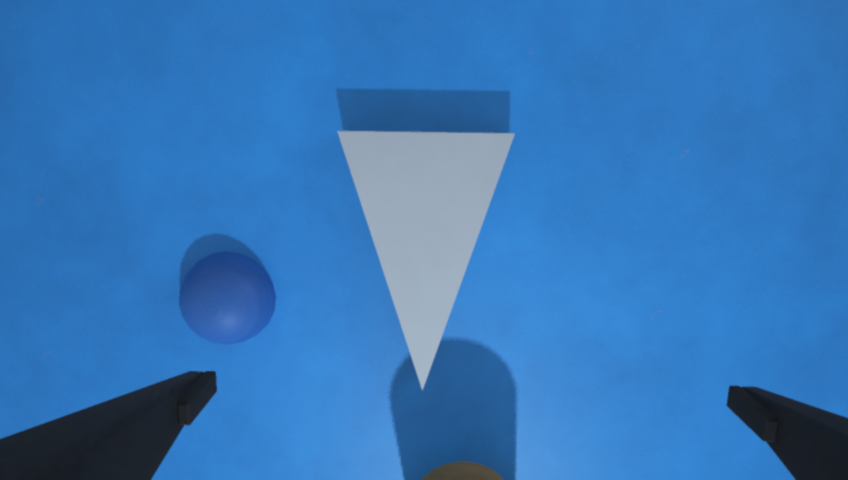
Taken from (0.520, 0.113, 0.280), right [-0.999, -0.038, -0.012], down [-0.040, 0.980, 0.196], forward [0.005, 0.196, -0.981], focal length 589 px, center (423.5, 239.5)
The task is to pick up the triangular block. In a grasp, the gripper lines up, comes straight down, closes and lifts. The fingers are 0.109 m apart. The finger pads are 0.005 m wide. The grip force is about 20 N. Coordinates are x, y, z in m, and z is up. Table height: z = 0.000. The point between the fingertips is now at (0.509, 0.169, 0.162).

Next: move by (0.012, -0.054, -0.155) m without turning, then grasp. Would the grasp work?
No.

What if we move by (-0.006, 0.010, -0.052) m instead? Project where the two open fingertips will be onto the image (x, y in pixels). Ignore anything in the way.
(298, 337) and (656, 346)

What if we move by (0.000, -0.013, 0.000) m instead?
(215, 323) and (735, 337)

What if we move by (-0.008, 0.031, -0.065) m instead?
(312, 383) and (640, 392)

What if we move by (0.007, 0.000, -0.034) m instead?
(235, 325) and (636, 336)

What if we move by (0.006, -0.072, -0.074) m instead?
(275, 66) and (622, 74)

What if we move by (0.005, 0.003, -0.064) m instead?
(272, 304) and (611, 313)
